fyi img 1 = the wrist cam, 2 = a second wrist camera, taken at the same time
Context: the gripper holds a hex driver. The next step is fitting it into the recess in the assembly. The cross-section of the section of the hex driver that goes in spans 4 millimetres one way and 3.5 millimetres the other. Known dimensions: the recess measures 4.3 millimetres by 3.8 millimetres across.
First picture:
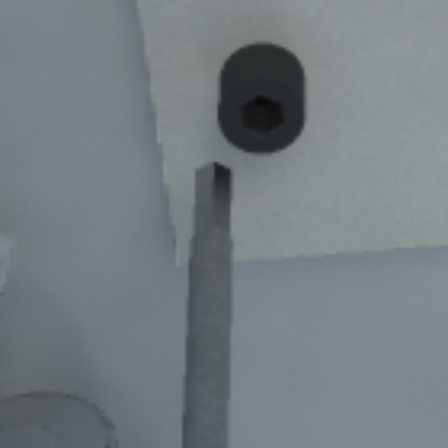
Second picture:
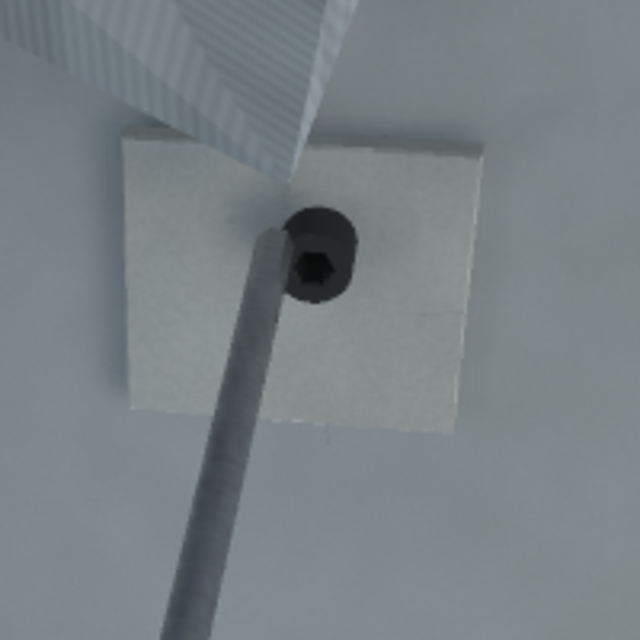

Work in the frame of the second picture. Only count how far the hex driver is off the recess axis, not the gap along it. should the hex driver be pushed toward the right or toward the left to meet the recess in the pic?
toward the right
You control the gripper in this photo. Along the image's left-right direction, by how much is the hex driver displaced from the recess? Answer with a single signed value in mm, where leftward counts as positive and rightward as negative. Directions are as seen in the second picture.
+4.5 mm
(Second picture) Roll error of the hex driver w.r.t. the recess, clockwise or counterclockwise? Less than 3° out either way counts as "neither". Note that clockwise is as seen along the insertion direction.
Clockwise
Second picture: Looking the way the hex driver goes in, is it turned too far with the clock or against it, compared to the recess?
With it
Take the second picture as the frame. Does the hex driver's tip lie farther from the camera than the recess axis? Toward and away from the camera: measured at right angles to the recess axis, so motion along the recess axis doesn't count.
No
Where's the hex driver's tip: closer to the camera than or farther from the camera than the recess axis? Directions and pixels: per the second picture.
Closer
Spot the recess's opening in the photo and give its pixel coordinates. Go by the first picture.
(261, 117)
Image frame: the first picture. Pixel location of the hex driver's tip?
(213, 177)
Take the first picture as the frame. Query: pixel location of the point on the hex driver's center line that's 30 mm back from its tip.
(207, 387)
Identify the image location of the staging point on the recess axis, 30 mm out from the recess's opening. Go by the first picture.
(258, 323)
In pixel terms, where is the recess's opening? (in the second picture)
(313, 269)
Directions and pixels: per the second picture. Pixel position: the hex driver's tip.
(275, 242)
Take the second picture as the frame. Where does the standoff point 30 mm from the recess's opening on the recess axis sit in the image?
(281, 432)
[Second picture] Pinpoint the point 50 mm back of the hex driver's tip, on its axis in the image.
(207, 541)
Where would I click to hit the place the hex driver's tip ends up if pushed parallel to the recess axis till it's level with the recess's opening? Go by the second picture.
(279, 225)
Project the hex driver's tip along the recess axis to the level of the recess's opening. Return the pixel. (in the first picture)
(214, 155)
